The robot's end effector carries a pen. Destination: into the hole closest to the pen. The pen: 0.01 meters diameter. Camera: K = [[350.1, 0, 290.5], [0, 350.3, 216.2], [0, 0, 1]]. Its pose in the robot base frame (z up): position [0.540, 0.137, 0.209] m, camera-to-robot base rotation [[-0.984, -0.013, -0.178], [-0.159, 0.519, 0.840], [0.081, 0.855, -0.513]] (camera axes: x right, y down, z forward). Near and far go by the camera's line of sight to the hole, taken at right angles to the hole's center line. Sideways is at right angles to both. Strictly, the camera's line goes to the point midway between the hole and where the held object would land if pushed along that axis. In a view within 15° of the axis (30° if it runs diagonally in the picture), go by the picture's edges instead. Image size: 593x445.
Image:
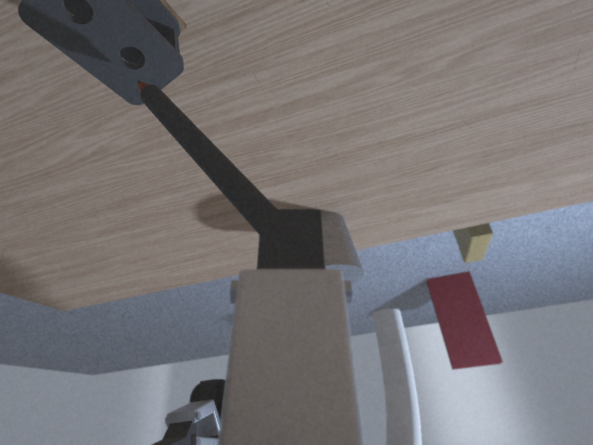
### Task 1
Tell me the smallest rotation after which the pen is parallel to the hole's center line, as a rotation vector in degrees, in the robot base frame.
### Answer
[-7, 23, 2]

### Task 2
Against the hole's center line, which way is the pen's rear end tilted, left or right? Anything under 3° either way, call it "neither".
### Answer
Right

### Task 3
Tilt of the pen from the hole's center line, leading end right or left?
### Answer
Left

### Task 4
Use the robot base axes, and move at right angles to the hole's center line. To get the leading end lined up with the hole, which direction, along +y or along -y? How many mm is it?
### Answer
-y, 6.5 mm

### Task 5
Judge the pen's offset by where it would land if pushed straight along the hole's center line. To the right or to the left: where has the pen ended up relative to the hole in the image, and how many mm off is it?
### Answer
To the right, 3.1 mm

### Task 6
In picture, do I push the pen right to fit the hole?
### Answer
No

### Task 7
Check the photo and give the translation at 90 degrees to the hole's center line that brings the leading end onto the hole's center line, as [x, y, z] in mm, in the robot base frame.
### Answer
[1.7, -6.5, -0.5]

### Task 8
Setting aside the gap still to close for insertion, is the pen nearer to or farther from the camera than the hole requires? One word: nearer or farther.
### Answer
farther

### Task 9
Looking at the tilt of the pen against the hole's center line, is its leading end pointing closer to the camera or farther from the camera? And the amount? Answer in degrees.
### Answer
Farther, 12.1°

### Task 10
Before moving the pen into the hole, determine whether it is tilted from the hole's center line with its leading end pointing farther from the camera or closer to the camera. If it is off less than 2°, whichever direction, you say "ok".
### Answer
Farther

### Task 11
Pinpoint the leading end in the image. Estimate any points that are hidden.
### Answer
(138,81)

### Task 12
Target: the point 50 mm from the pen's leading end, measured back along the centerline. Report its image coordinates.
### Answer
(184,130)

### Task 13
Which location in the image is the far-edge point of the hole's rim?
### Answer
(131,69)

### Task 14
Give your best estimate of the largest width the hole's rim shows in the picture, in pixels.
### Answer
27 px

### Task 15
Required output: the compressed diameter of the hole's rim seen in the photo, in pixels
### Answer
21 px

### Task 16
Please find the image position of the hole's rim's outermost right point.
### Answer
(145,61)

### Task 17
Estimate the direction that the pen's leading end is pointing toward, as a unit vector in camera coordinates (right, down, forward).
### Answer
[-0.60, -0.61, 0.51]

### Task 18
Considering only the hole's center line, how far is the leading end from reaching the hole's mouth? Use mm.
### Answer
9.3 mm

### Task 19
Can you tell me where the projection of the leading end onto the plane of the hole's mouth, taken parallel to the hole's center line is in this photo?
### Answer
(138,71)

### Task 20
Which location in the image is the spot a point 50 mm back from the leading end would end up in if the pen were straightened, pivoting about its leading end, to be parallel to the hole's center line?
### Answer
(136,150)

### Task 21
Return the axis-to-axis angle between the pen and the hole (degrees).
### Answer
24.0°
